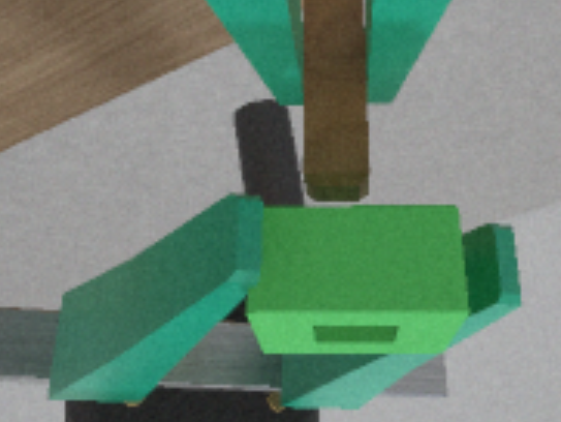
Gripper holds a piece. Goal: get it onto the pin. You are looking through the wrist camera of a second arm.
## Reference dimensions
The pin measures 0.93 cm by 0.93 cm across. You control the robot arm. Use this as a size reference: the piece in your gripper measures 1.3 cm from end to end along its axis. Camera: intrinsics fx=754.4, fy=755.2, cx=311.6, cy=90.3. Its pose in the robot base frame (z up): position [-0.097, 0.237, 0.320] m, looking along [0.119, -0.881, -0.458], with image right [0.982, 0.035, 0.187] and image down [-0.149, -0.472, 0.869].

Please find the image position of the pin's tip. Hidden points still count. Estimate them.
(337, 194)

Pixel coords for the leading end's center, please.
(352, 238)

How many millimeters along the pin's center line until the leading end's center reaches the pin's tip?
6.4 mm

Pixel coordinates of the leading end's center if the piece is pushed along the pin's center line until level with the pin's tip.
(351, 194)

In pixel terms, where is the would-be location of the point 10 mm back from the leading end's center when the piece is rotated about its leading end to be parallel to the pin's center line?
(354, 311)

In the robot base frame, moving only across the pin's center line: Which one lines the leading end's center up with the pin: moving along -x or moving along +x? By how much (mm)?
-x, 2.1 mm

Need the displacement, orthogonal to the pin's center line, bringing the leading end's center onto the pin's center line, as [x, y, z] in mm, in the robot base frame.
[-2.1, 0.2, -0.4]

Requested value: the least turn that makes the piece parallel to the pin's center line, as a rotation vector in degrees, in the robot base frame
[2, 0, 0]

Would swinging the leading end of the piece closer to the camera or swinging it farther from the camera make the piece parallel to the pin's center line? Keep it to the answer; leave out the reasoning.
closer

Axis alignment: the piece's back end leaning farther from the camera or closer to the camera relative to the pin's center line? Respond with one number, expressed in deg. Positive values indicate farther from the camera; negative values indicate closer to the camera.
-2

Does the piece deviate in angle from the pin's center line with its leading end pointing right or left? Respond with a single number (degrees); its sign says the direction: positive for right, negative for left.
0

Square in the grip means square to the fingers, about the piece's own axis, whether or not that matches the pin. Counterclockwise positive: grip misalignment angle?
+21°
